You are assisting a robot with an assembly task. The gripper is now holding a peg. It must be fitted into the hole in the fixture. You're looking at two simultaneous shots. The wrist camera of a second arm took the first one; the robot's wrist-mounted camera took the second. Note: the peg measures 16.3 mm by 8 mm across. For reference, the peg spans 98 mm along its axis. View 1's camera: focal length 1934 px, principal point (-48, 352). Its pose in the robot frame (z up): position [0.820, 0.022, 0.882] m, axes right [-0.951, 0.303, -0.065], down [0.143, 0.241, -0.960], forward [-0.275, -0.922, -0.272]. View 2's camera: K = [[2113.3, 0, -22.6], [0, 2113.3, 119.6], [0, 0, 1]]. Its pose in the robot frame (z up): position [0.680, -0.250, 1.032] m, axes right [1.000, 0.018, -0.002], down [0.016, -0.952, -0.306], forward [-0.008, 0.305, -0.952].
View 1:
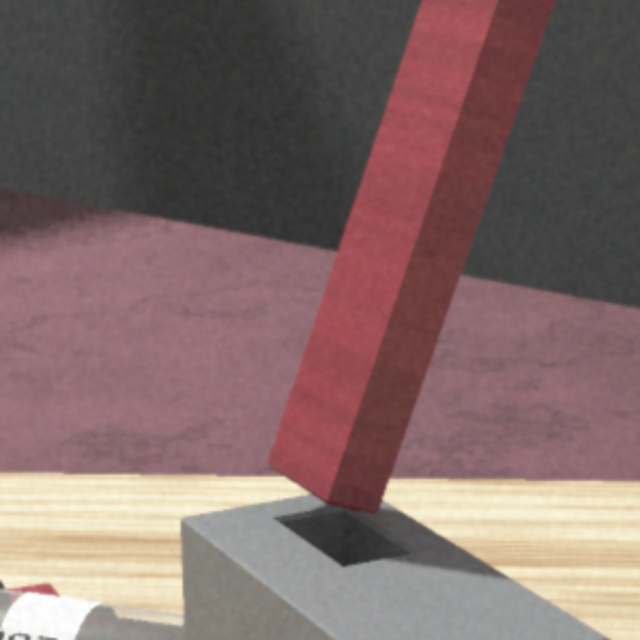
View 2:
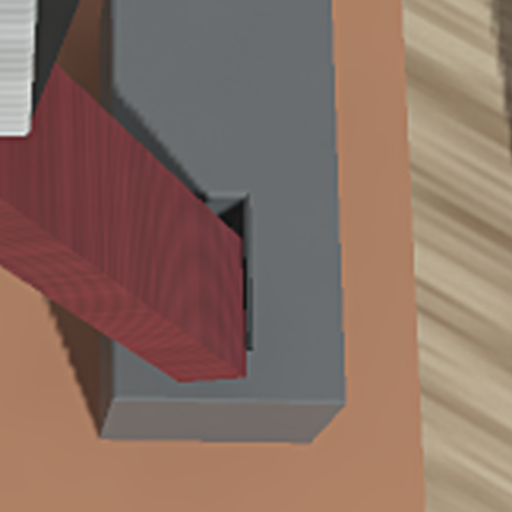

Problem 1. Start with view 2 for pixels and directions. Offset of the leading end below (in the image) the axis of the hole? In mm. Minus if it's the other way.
+6
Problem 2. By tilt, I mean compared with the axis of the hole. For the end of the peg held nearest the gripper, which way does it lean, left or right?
left
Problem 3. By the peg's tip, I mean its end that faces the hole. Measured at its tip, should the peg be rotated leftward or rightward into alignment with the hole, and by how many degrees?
Leftward, 21.5°
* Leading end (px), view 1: (320, 490)
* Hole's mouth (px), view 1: (344, 534)
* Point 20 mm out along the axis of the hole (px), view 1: (342, 387)
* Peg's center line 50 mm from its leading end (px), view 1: (443, 127)
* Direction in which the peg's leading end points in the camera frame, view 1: [-0.29, 0.94, 0.16]
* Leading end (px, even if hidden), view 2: (211, 311)
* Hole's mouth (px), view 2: (205, 269)
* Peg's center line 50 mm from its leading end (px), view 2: (69, 199)
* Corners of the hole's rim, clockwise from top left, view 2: (163, 195), (245, 196), (248, 345), (164, 343)
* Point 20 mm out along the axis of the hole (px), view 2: (223, 225)
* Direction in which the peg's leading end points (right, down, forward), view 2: [0.37, 0.29, 0.88]
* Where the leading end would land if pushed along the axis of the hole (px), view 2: (208, 319)
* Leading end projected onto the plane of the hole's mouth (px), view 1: (320, 519)
